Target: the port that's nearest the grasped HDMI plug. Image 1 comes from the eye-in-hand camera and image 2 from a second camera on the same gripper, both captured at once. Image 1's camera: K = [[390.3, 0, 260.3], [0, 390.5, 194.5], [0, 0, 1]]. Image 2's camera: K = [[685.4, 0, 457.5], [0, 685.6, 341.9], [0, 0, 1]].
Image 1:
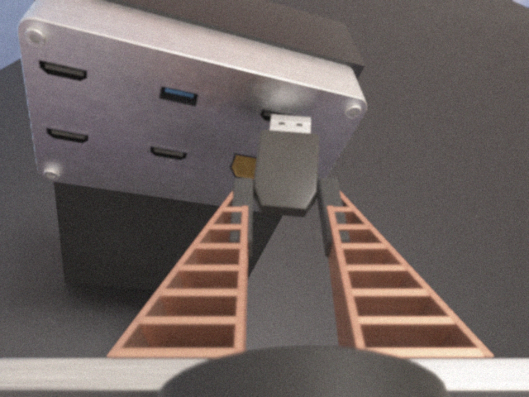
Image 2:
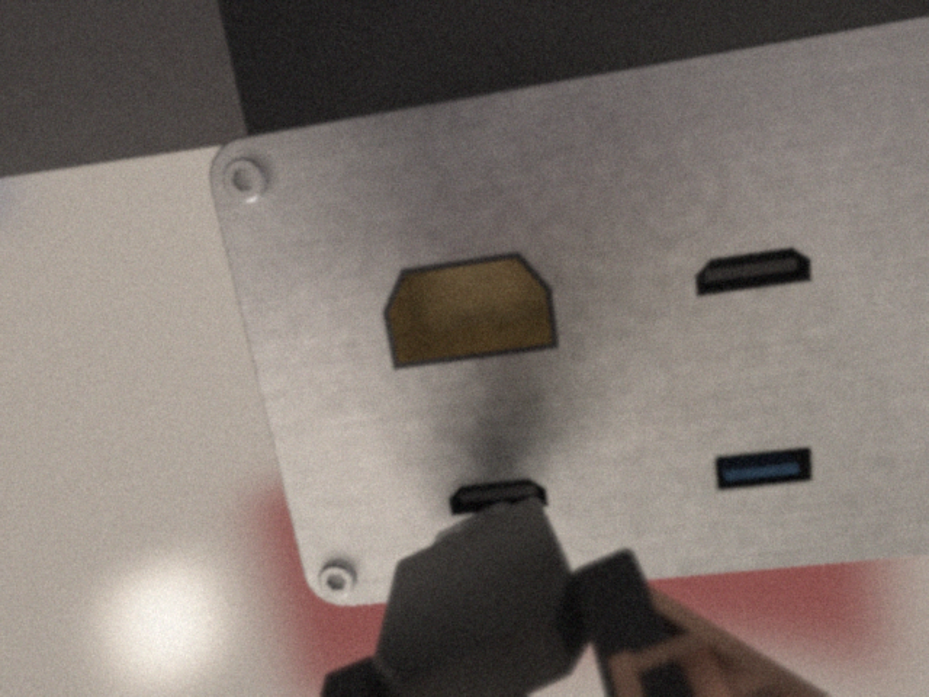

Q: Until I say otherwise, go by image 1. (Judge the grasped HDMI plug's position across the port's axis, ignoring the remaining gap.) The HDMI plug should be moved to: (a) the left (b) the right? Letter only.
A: a
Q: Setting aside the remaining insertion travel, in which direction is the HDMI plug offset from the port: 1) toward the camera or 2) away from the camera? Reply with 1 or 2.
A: 1
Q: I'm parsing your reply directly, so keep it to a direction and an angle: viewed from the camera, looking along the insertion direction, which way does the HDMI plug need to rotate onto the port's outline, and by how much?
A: clockwise 17°
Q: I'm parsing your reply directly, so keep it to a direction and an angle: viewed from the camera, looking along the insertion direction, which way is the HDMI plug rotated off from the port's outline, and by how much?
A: counterclockwise 17°
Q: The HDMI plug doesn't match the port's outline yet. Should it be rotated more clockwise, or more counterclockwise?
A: It should be rotated more clockwise.
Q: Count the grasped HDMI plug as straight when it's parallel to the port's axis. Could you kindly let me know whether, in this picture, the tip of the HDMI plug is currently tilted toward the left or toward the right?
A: The tip is tilted toward the right.
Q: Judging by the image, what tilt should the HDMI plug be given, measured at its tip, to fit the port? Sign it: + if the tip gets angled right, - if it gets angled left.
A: -11°
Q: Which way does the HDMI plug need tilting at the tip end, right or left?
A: Left
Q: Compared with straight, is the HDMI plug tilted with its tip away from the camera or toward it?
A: It's tilted with its tip toward the camera.
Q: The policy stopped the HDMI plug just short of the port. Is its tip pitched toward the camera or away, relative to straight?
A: Its tip is pitched toward the camera.
